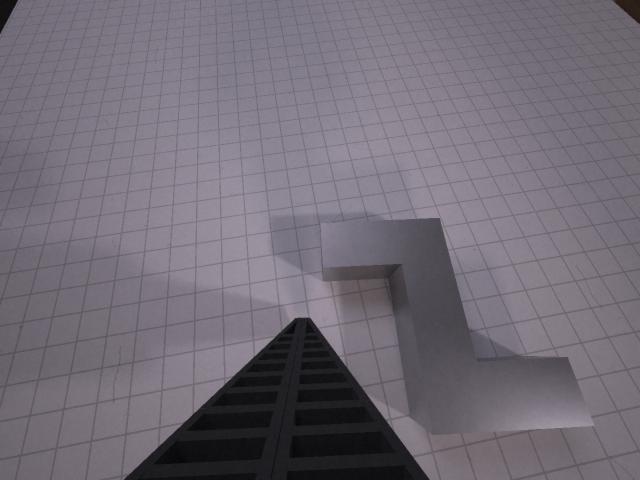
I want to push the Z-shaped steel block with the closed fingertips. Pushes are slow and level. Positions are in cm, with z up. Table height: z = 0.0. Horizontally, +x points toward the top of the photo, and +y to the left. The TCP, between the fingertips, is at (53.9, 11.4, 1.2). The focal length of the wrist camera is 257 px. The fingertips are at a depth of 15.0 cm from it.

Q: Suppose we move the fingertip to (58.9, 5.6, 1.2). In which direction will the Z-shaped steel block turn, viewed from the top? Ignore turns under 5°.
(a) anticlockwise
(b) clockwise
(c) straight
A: b

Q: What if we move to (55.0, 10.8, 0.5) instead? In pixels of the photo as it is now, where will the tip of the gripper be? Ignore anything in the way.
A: (313, 311)
